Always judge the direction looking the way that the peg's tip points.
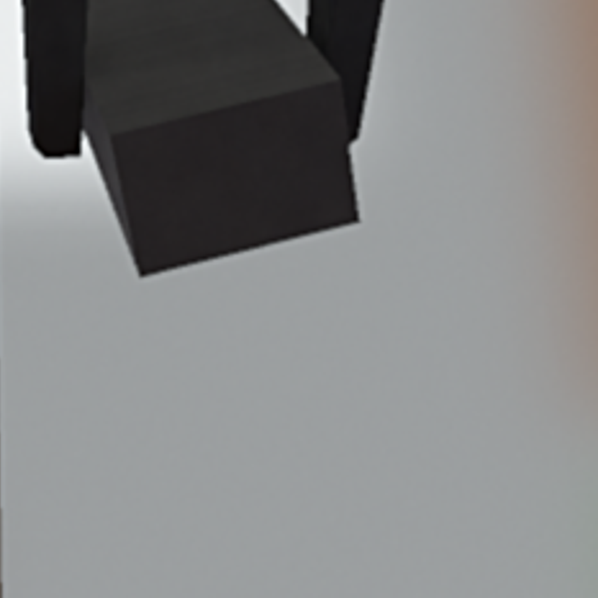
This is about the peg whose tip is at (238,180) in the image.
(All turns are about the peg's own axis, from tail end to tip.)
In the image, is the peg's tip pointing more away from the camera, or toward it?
Toward

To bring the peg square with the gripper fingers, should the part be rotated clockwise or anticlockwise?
Anticlockwise

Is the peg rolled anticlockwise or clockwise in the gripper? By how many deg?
Clockwise, 13°
